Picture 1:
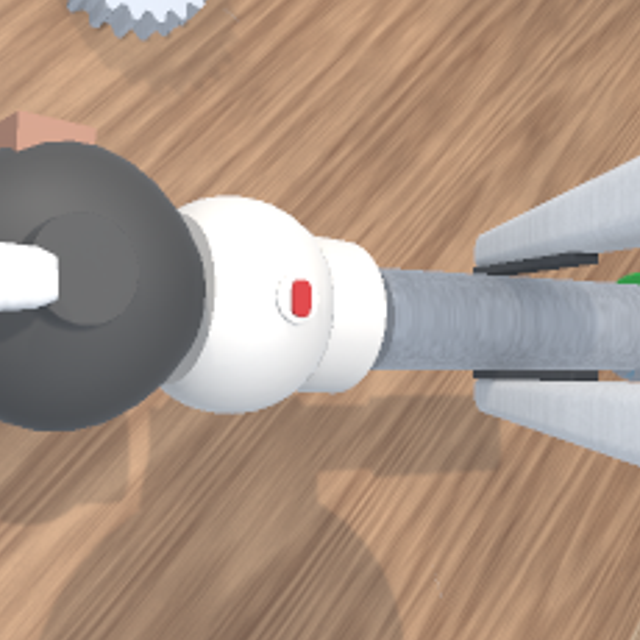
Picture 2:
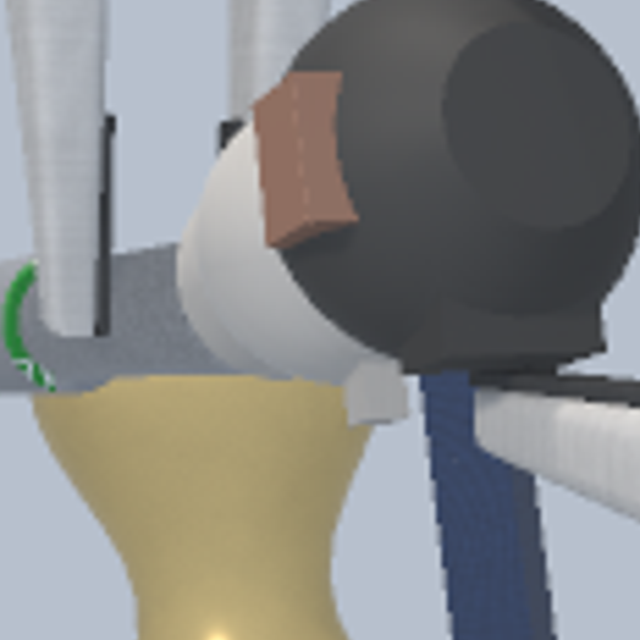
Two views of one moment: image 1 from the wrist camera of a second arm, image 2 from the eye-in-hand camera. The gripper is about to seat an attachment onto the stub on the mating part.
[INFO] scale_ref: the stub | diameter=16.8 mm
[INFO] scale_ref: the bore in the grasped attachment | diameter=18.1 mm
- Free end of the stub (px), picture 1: (367, 318)
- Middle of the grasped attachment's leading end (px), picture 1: (337, 317)
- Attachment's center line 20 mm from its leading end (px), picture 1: (228, 305)
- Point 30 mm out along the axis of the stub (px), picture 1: (191, 313)
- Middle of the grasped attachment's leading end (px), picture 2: (274, 277)
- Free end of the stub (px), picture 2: (248, 302)
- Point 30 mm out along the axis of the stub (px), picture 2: (370, 289)
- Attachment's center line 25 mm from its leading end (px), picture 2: (365, 224)
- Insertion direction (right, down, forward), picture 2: [-0.43, 0.08, 0.90]
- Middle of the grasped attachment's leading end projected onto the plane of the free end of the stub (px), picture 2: (248, 280)
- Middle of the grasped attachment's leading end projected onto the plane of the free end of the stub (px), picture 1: (375, 318)
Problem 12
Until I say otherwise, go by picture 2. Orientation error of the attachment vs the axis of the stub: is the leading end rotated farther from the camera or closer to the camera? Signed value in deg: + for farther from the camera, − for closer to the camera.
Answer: 2.0
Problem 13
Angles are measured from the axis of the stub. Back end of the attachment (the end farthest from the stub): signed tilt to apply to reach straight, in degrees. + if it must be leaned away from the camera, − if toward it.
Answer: 2.0°
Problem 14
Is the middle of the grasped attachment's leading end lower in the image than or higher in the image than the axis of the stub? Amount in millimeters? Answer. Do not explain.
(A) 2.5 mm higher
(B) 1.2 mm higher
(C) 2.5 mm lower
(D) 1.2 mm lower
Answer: A
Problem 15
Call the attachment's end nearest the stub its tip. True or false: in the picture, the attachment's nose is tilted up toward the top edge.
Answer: False
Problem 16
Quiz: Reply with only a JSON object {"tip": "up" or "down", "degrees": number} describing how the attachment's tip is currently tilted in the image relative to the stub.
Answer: {"tip": "down", "degrees": 9.5}
